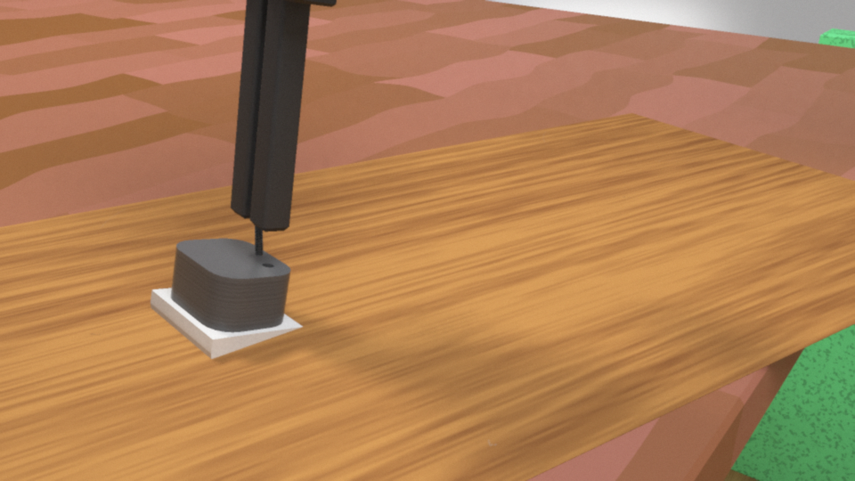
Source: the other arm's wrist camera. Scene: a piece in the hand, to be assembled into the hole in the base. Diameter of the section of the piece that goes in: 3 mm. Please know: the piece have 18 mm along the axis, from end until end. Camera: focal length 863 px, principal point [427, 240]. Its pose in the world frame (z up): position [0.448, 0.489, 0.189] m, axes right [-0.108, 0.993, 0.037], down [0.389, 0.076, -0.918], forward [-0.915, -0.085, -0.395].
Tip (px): [259, 254]
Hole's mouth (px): [267, 265]
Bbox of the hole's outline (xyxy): [262, 263, 273, 267]
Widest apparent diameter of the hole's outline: 12 px
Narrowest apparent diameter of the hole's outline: 4 px
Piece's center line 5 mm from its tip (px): [258, 241]
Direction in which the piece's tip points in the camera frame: [-0.05, 0.95, 0.32]
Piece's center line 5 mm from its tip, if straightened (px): [260, 241]
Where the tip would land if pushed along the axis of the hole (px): [258, 258]
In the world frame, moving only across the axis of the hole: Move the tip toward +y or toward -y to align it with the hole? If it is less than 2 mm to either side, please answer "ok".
+y
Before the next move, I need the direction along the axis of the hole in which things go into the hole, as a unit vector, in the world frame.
[0.15, -0.13, -0.98]
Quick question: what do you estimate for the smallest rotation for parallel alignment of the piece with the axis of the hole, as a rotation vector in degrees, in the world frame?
[-7, -4, -1]
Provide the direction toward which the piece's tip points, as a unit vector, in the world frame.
[0.08, -0.01, -1.00]
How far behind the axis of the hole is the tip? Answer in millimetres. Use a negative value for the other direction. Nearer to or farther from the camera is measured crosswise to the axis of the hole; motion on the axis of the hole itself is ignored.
6
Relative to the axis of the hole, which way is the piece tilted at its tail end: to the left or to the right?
Left
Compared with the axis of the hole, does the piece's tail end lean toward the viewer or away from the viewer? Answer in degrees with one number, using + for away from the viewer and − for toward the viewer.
-2.1
